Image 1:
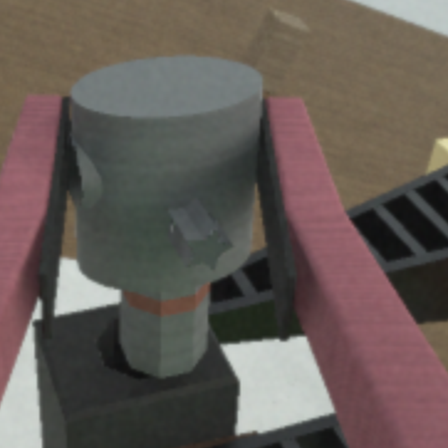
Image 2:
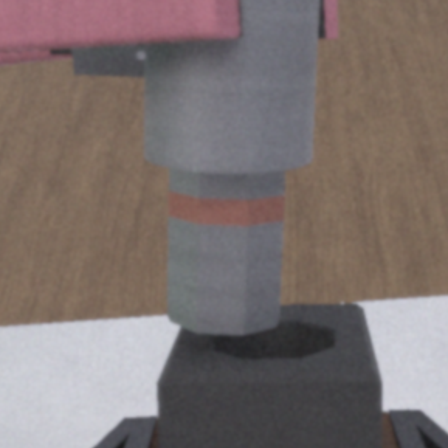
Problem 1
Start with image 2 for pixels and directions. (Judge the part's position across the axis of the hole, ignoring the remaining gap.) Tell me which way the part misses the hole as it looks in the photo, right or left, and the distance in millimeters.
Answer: Left, 5.7 millimeters
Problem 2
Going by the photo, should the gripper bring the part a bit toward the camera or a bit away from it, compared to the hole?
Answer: A bit away from the camera, 1.4 mm.
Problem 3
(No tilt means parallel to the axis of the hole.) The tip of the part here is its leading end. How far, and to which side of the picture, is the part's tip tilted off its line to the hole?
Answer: 3° to the left
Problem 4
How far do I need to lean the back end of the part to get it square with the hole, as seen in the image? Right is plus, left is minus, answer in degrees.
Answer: -3°
